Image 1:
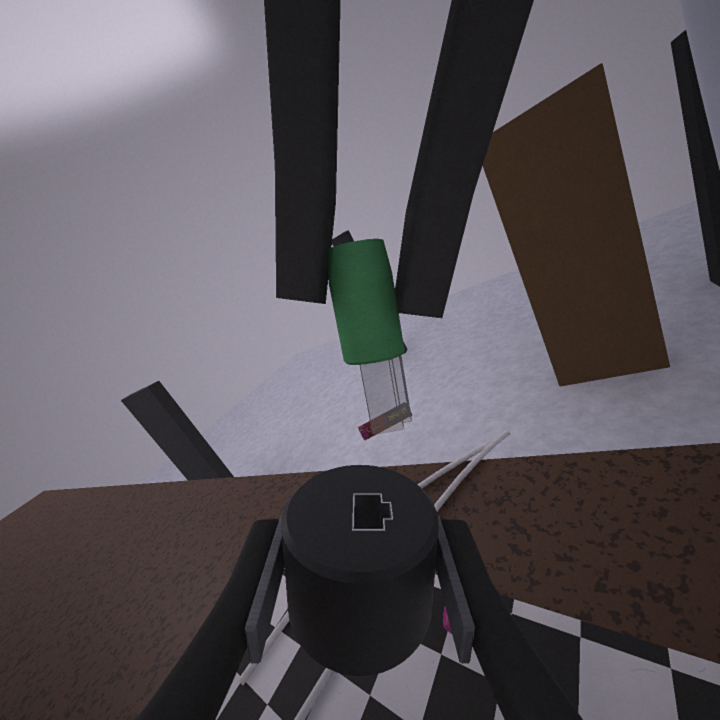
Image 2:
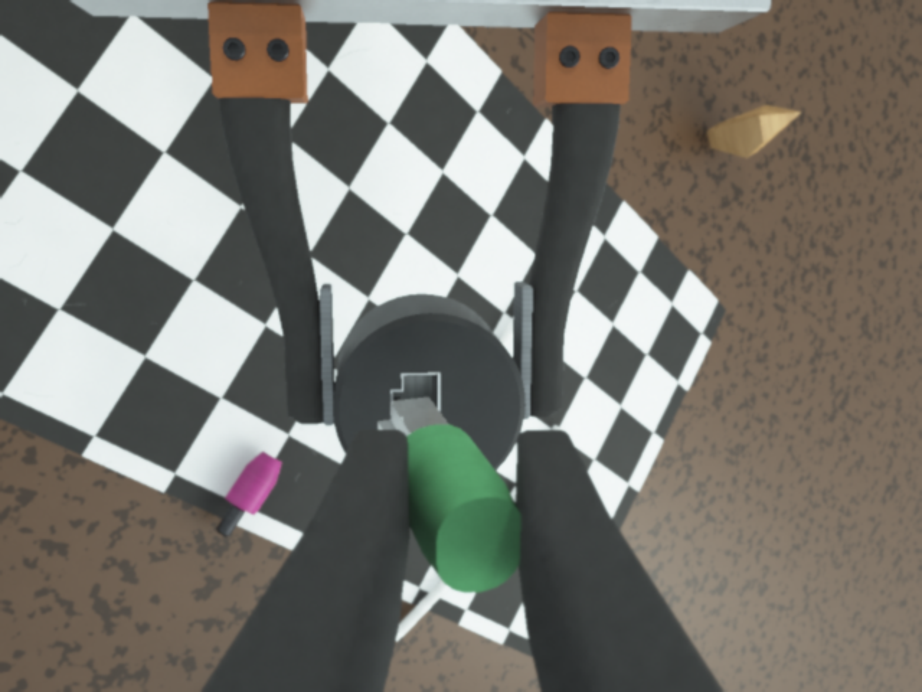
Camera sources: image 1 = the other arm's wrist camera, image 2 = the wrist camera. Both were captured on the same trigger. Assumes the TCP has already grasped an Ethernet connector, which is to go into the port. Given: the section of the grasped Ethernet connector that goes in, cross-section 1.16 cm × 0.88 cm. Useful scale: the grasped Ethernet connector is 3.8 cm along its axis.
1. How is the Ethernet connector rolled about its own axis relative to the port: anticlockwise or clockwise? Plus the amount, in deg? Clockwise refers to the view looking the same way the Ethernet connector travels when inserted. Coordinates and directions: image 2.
2 degrees anticlockwise
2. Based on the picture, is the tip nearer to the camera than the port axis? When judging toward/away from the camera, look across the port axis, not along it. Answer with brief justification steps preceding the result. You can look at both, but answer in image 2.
Image 2: tip at (410, 430), port at (420, 403)
Image 1: tip at (385, 422), port at (368, 510)
Let g be the gap along the axis, d the offset away from image 2's camera, and s the offset to the right in image 2
s ≈ -3.0 mm
In image 2 it looks 3.9 mm out along the axis: 0.29 g + 0.96 d + 0.03 s = 3.9
In image 1 it looks 17.7 mm out along the axis: 0.76 g + 0.64 d - 0.15 s = 17.7
Solving: g = 25.7 mm, d = -3.6 mm
=> Yes
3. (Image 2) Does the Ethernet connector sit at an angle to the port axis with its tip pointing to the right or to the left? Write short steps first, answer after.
Tip at (410, 430)
30 mm back along its center line: (462, 516)
If it were straight, that would be at (423, 501)
The difference has a component of 35.7 px to the right
At about 7.47 px/mm, that's 35.7 / 7.47 = 4.8 mm
Its back end leans asin(4.8 / 30) = 9° that way, so its tip points to the left
=> Left
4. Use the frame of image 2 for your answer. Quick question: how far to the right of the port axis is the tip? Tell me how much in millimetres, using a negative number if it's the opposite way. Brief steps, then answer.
Tip at (410, 430), port at (420, 403)
Gap along the axis ≈ 25.9 mm
Pushed straight in, it lands at (402, 389)
Its miss has a component of 15.0 px to the left
Scale that way ≈ 4.98 px/mm
Offset = 15.0 / 4.98 = 3.0 mm
=> -3.0
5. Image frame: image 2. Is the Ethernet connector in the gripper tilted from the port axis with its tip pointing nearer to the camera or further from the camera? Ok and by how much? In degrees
7 degrees nearer
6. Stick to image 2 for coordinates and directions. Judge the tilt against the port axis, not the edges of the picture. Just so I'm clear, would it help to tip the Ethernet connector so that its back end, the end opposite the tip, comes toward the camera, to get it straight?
Yes
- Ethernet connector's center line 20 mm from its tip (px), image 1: (370, 333)
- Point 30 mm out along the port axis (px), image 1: (368, 400)
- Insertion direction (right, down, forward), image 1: [0.00, 0.97, 0.26]
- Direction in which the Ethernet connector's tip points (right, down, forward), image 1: [0.18, 0.97, 0.17]
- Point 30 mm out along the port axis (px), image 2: (433, 455)
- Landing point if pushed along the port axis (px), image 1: (383, 519)
